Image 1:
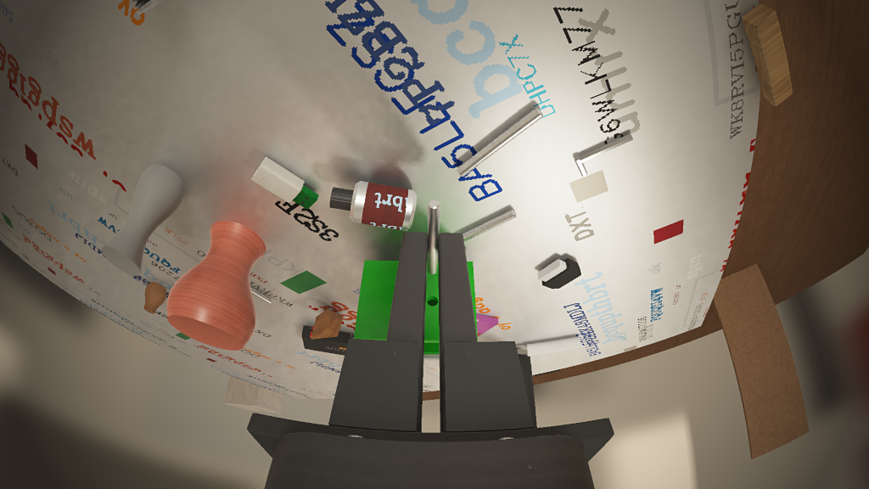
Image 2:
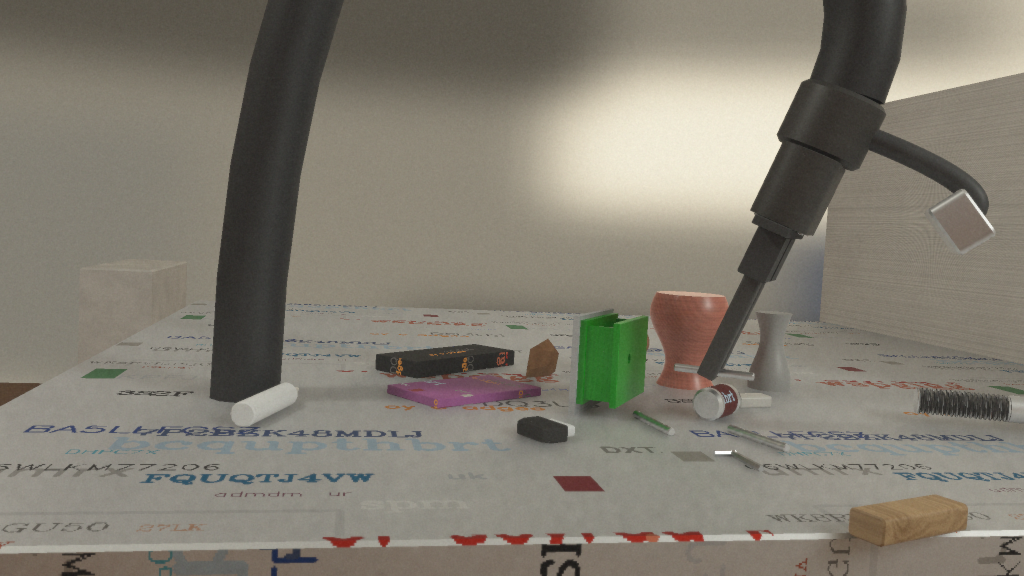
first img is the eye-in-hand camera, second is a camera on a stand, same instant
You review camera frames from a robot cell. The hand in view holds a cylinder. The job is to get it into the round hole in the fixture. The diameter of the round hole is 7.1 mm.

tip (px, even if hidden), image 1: (432, 270)
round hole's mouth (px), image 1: (432, 301)
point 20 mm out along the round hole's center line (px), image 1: (432, 285)
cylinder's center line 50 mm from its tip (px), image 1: (433, 209)
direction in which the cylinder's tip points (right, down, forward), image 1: [-0.02, 0.61, 0.79]
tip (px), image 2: (674, 366)
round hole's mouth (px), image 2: (629, 358)
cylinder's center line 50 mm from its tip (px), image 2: (748, 376)
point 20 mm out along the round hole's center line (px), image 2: (656, 361)
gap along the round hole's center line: 33 mm
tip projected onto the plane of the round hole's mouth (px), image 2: (629, 361)
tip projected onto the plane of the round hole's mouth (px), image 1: (432, 297)
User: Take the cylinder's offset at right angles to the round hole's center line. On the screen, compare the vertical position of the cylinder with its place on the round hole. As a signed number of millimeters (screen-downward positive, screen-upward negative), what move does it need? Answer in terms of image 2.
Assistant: -2 mm
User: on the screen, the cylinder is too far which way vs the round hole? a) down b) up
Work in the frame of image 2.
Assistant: a
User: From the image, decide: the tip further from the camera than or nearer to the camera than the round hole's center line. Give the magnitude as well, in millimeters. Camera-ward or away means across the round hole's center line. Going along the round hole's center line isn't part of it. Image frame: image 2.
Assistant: further, 1 mm
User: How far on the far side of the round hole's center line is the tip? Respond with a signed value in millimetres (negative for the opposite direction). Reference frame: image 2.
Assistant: 1
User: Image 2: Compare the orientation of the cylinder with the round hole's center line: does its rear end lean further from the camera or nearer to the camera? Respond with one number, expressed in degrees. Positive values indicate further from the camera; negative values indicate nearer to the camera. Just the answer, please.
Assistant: -0.6
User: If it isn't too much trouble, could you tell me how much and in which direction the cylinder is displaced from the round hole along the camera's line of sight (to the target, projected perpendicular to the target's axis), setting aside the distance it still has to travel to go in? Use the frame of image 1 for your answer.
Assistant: 2 mm away from the camera
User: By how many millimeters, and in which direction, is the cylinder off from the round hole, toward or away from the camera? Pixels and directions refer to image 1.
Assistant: 2 mm away from the camera
